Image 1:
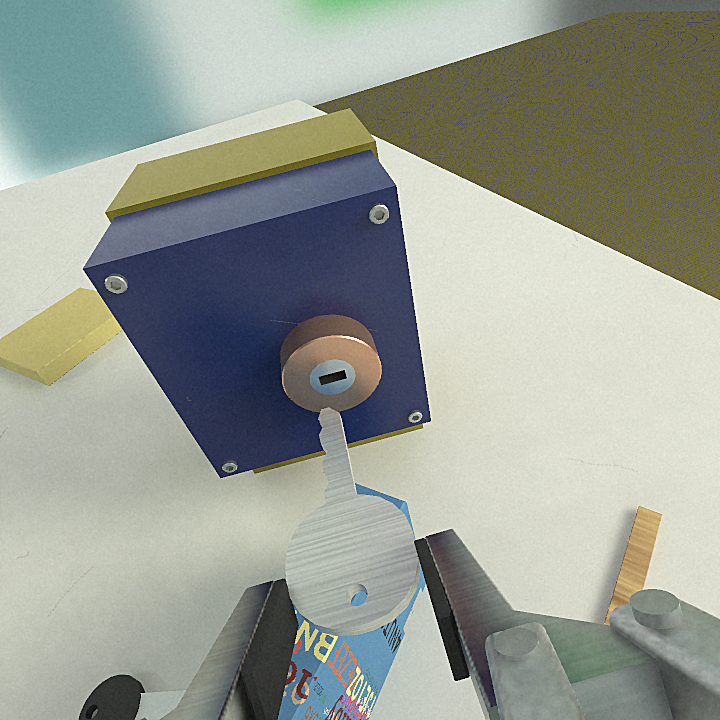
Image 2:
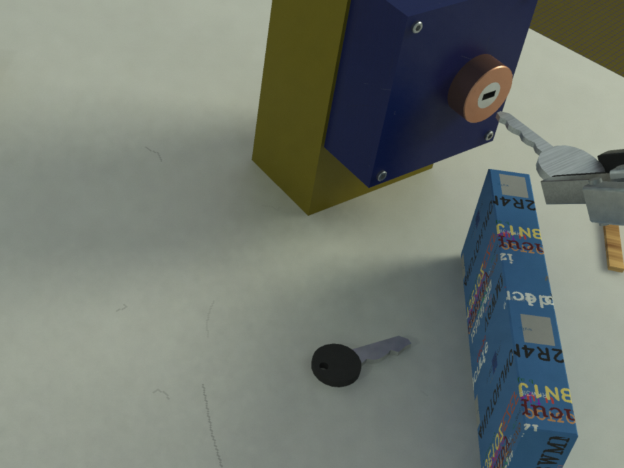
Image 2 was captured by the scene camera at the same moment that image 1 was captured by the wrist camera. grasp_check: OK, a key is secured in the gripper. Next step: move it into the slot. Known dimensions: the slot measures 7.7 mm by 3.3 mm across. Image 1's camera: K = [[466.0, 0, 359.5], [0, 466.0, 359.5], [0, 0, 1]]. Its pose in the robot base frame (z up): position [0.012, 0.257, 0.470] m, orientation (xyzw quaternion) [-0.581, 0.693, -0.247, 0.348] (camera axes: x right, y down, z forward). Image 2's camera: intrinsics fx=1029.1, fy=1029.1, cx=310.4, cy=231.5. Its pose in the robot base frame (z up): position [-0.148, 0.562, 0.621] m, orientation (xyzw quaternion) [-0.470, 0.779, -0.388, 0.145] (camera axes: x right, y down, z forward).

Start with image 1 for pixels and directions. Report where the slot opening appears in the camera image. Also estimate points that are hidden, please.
(332, 377)
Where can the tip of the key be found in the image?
(326, 411)
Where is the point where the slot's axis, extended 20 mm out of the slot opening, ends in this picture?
(342, 429)
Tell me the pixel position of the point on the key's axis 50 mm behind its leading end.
(359, 600)
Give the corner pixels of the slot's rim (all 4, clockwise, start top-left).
(318, 376), (344, 369), (347, 378), (321, 385)
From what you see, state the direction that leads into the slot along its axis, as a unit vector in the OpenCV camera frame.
[-0.17, -0.61, 0.77]
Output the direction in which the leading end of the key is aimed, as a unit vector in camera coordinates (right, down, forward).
[-0.18, -0.61, 0.77]
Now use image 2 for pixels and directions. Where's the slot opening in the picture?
(488, 95)
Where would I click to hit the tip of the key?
(498, 114)
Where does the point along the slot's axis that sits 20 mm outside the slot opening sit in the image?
(521, 120)
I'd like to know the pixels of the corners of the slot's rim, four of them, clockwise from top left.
(483, 94), (496, 89), (494, 96), (481, 100)
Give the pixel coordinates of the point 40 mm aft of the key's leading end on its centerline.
(567, 166)
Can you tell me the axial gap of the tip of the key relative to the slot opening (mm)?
10.3 mm
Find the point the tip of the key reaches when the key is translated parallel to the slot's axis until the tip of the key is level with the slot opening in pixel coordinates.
(481, 101)
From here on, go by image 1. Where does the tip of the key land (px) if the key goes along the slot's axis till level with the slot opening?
(322, 386)
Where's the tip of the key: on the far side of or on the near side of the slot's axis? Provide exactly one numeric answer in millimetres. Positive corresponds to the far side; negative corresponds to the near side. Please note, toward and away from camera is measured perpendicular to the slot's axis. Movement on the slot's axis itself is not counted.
+2.6
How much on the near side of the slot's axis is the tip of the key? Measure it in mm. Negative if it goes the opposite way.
-2.6
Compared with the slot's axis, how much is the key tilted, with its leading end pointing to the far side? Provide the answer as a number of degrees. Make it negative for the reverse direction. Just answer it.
0.0
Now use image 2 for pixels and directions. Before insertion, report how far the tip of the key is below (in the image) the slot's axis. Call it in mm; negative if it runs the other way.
+4.0
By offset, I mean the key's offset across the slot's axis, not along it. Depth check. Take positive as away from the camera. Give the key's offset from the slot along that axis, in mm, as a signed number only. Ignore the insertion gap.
-1.5
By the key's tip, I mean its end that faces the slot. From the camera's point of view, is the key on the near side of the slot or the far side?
The near side.
